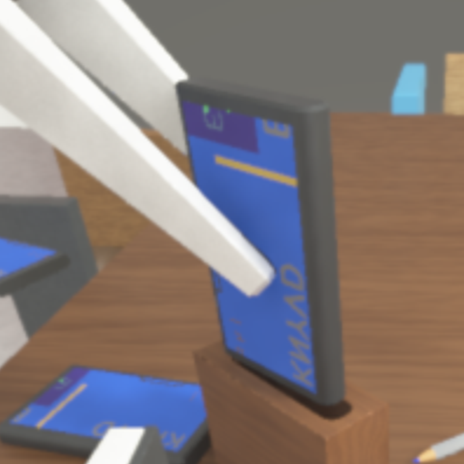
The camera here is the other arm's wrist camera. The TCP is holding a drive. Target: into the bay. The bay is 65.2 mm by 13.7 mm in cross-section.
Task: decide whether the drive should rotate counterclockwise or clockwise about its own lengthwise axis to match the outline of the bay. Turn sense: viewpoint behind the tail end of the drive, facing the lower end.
clockwise

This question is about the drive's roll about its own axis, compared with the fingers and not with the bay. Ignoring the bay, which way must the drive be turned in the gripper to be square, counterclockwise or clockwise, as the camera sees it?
It must be turned counterclockwise in the gripper.

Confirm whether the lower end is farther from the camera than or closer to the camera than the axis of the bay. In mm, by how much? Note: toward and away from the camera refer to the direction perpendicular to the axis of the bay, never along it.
farther, 6.1 mm

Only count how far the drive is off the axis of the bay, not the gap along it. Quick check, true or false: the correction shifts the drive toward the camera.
True
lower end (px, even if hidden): (282, 373)
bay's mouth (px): (288, 381)
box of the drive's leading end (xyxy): [228, 346, 342, 404]
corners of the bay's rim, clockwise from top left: (226, 357), (253, 345), (358, 408), (330, 424)
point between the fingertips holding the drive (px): (284, 257)
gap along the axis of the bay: 0.2 mm
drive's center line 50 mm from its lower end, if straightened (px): (267, 250)
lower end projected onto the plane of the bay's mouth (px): (282, 373)
